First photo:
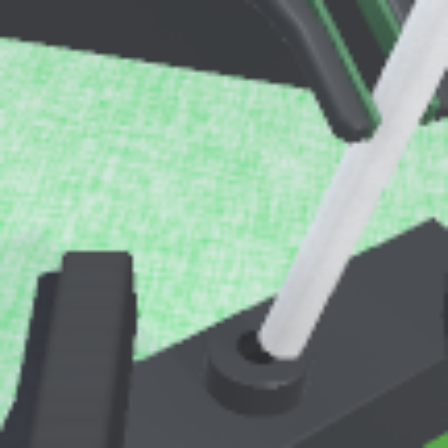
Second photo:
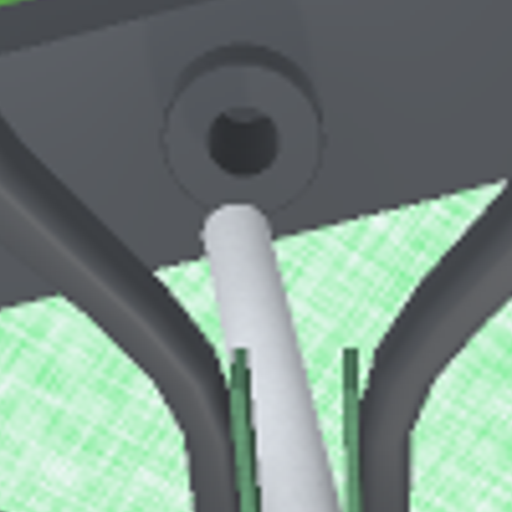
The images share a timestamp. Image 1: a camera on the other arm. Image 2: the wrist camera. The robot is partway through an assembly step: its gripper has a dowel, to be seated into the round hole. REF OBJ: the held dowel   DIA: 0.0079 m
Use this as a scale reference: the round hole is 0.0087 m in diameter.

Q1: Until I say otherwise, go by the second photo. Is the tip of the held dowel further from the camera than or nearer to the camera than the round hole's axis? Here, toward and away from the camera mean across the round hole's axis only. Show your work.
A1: The second photo: tip at (236,233), round hole at (243,141)
The first photo: tip at (281,340), round hole at (259,347)
Let g be the gap along the axis, d the offset away from the second photo's camera, and s the offset to the right in the second photo
s ≈ -0.6 mm
In the second photo it looks 10.6 mm out along the axis: 0.31 g + 0.95 d = 10.6
In the first photo it looks 1.6 mm out along the axis: 0.73 g - 0.6 d + 0.33 s = 1.6
Solving: g = 9.2 mm, d = 8.2 mm
Final answer: Further
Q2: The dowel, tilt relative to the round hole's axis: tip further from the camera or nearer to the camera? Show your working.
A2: If it were straight, the dowel would be seen about 21° from end-on
It's seen about 32° from end-on
Its tail end leans 32 - 21 = 11° further from the camera, so its tip points nearer to the camera
Final answer: Nearer
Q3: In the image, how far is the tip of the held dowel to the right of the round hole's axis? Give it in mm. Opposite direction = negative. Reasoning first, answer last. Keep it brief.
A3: Tip at (236,233), round hole at (243,141)
Gap along the axis ≈ 9.1 mm
Pushed straight in, it lands at (237,206)
Its miss has a component of 4.7 px to the left
Scale that way ≈ 8.29 px/mm
Offset = 4.7 / 8.29 = 0.6 mm
Final answer: -0.6
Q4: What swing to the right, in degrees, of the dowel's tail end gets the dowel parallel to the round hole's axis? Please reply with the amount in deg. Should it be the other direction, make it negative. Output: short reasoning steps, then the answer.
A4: Tip at (236,233)
50 mm back along its center line: (297,500)
If it were straight, that would be at (231,421)
The difference has a component of 69.5 px to the right
At about 10.5 px/mm, that's 69.5 / 10.5 = 6.6 mm
Its tail end leans asin(6.6 / 50) = 8° that way, so its tip points to the left
Final answer: -8
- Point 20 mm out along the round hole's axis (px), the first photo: (272,261)
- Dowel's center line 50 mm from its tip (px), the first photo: (385,129)
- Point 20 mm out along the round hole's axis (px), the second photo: (242,198)
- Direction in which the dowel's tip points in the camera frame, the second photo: [-0.19, -0.61, 0.77]
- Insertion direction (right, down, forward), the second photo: [-0.07, -0.46, 0.88]
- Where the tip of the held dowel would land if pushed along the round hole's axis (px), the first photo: (275,378)
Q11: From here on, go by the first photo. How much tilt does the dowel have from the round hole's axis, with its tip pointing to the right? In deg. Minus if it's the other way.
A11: -12
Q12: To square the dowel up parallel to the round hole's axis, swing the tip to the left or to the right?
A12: Right
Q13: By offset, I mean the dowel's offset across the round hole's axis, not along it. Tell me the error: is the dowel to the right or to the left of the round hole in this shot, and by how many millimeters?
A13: To the right, 3.5 millimeters
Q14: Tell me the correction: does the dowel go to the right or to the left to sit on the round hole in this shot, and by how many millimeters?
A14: To the left, 3.5 millimeters
